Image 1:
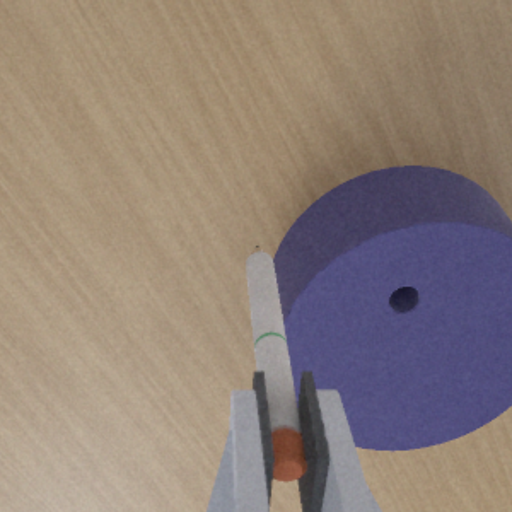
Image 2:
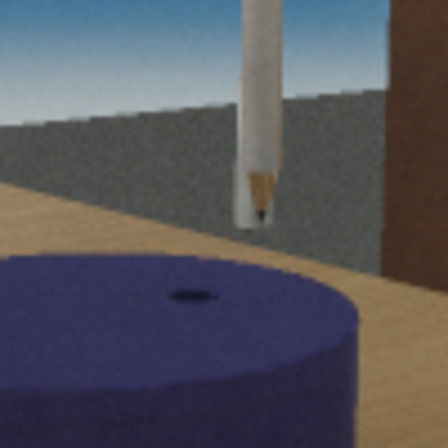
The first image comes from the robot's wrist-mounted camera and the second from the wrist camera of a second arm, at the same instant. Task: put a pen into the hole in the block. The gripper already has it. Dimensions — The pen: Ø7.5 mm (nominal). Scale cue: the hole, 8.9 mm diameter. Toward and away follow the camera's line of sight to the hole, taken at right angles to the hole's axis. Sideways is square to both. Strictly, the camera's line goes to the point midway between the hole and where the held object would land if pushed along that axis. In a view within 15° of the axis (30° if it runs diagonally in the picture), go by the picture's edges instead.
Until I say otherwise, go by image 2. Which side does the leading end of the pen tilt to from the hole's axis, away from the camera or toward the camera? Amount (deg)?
0 degrees
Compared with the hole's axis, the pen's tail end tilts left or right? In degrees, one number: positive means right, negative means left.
0
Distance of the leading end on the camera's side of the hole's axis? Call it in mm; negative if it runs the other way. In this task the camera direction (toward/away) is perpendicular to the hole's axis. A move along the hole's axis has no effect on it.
-48
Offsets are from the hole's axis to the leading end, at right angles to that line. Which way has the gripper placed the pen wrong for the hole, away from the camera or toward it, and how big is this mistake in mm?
Away from the camera, 48 mm.
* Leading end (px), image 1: (257, 246)
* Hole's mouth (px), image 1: (404, 300)
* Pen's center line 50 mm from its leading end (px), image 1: (271, 349)
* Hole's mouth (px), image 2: (194, 295)
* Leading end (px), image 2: (261, 222)
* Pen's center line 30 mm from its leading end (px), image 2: (262, 62)
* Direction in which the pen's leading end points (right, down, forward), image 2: [0.00, 0.95, 0.32]
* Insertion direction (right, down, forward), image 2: [0.00, 0.95, 0.33]
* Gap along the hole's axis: 3 mm
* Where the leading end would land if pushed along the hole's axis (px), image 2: (260, 236)
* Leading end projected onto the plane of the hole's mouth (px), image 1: (256, 242)
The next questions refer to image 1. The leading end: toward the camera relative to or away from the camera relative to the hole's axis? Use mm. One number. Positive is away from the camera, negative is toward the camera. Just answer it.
-34
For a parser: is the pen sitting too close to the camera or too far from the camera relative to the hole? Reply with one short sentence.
It is too close to the camera.
